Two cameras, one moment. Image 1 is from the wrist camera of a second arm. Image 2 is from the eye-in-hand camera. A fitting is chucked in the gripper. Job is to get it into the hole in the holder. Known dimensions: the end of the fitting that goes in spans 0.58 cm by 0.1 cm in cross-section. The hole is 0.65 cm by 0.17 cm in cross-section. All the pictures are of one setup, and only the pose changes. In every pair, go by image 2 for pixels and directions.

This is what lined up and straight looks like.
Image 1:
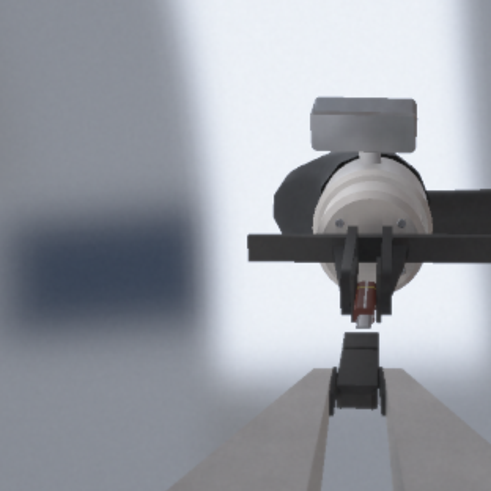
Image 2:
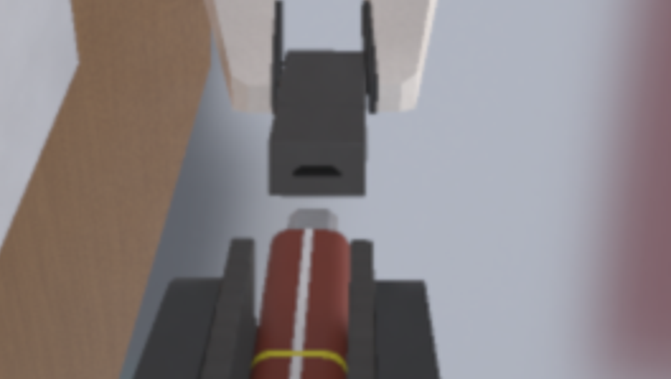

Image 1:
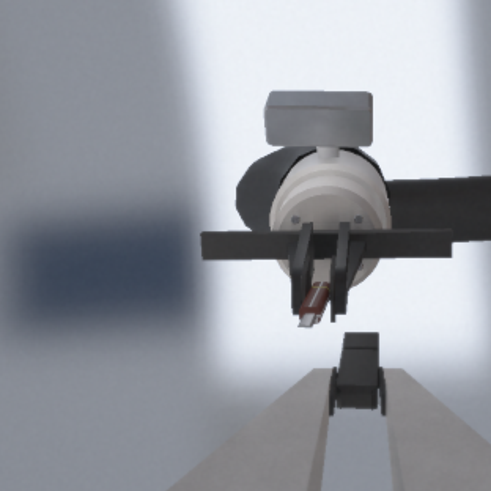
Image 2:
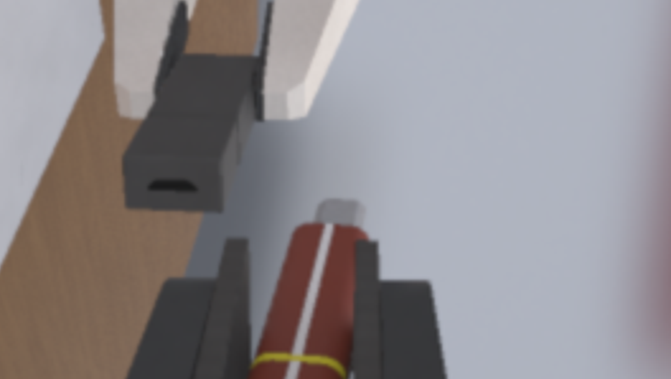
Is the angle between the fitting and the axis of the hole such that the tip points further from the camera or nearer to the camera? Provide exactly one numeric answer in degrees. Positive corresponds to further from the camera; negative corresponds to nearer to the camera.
-2

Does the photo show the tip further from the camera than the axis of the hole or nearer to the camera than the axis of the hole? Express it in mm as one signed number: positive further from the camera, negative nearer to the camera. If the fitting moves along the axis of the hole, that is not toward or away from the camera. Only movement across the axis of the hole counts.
-8

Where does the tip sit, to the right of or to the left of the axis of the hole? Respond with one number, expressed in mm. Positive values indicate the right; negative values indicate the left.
+20

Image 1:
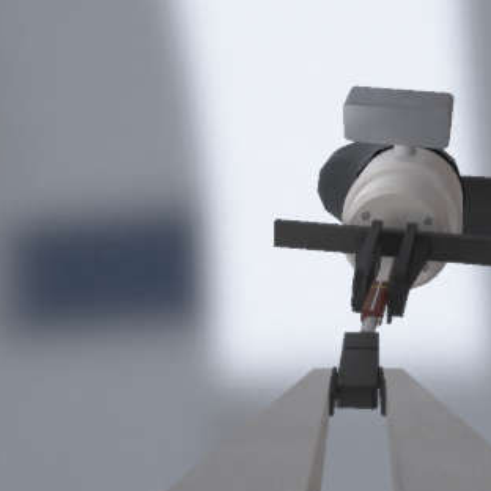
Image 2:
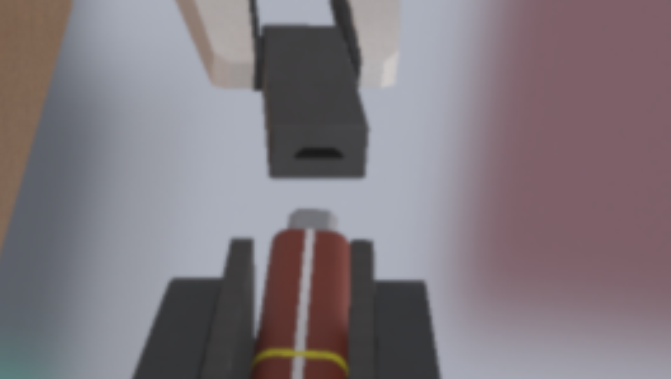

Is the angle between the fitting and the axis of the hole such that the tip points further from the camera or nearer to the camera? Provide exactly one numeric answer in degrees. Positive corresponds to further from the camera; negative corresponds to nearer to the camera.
+4

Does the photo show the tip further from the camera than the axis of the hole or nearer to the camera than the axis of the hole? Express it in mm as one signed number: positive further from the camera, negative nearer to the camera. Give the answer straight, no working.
+1

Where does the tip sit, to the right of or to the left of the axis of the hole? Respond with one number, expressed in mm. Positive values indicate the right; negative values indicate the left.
-2

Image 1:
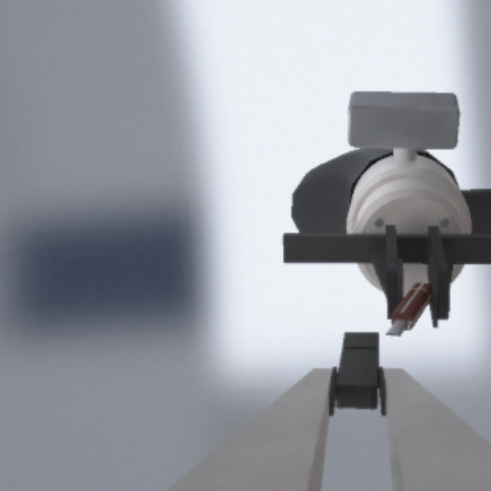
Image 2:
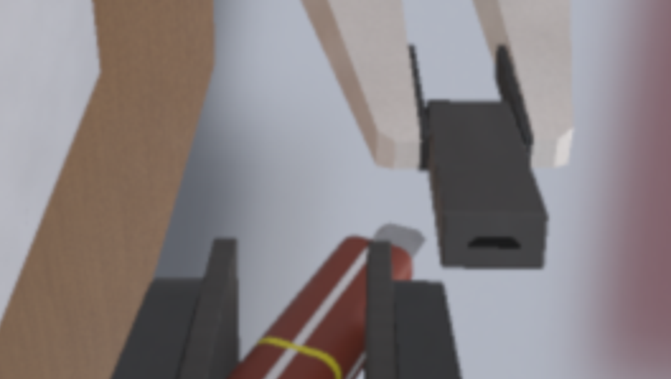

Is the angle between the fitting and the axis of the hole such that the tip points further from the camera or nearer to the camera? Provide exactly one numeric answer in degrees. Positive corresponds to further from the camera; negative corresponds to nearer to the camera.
+7

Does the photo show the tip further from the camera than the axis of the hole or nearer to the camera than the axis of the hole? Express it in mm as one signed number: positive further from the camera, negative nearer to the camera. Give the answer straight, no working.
-4

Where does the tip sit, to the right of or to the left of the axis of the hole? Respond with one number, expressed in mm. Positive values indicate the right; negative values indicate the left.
-10

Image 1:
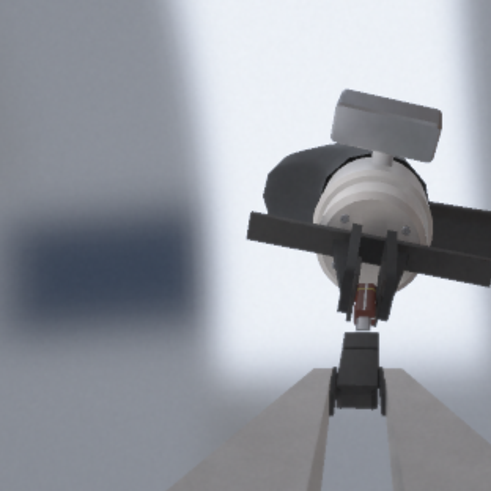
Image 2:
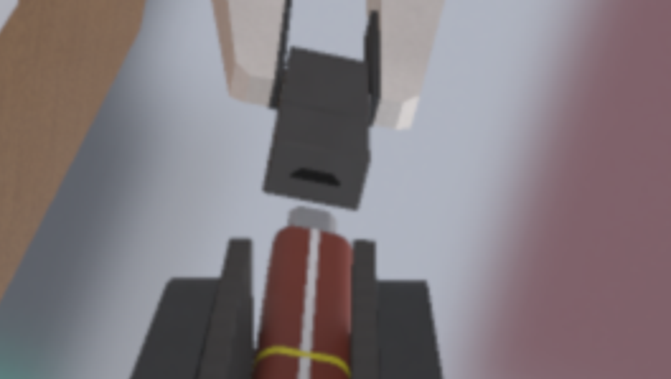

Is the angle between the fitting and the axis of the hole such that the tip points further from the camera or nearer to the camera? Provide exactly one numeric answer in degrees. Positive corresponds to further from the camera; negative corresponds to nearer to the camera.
0

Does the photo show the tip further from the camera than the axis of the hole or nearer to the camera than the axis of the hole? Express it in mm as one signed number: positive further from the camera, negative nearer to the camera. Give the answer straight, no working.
0

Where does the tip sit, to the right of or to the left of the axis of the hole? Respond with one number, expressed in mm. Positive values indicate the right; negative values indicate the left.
0
